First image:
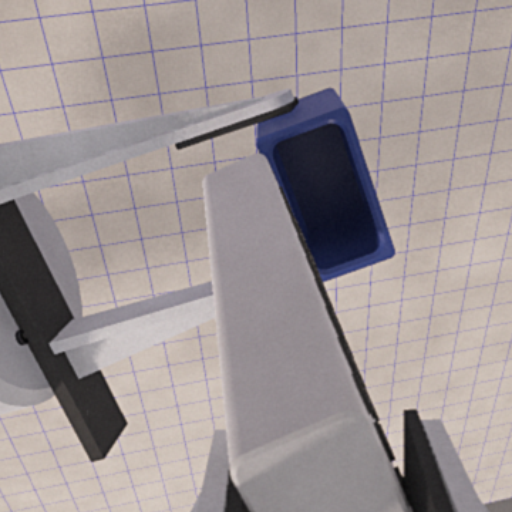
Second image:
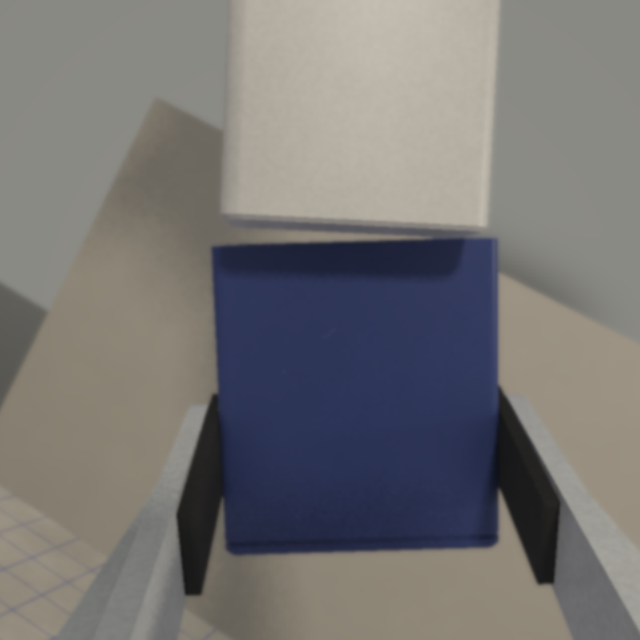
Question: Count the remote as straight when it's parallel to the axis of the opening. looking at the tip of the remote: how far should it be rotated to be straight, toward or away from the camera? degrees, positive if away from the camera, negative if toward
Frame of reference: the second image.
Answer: +4°
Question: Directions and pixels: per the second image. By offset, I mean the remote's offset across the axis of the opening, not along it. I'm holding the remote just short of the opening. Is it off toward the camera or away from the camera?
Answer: It's off toward the camera.
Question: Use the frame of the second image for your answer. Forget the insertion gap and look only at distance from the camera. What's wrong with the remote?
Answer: Too close to the camera.
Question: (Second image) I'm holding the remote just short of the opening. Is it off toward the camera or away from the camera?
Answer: It's off toward the camera.
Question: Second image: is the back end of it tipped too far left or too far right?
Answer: right
